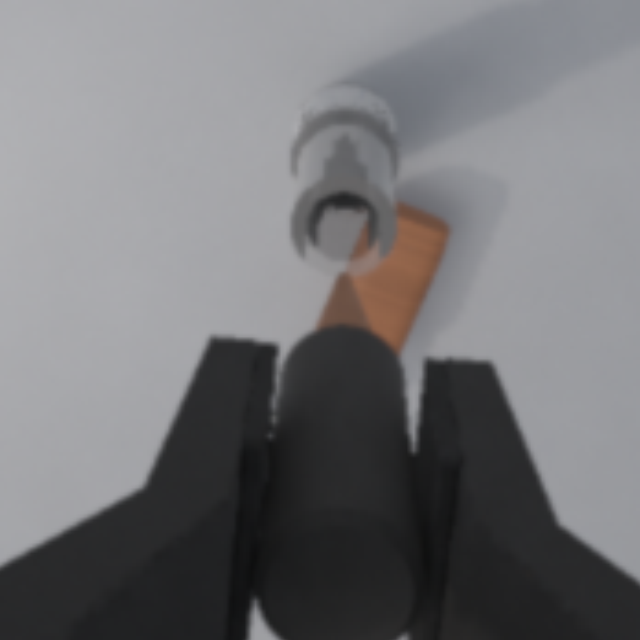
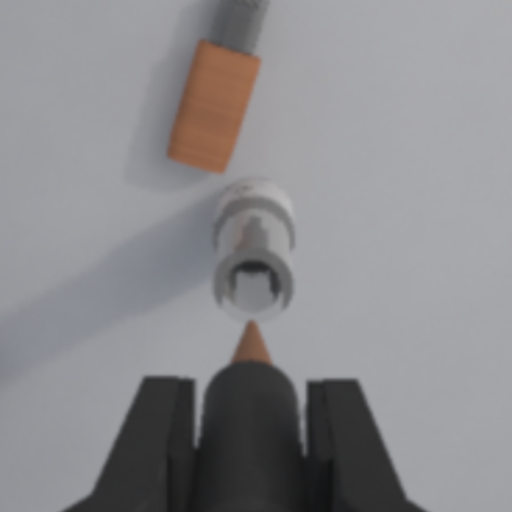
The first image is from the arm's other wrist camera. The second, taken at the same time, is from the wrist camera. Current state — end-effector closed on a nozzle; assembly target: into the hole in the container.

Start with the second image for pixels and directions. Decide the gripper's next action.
It's lined up and straight, so slide it straight in.
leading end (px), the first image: (343, 279)
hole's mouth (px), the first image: (343, 226)
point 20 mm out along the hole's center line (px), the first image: (342, 273)
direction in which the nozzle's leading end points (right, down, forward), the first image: [0.00, -0.19, 0.98]
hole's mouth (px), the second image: (253, 286)
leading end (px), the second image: (251, 325)
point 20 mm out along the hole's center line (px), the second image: (252, 321)
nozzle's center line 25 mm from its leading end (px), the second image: (250, 383)
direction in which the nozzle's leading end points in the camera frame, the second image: [0.00, -0.19, 0.98]
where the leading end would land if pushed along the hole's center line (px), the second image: (252, 286)
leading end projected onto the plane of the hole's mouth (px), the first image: (344, 227)
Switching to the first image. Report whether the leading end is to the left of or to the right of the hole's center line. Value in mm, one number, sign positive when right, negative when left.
0.2
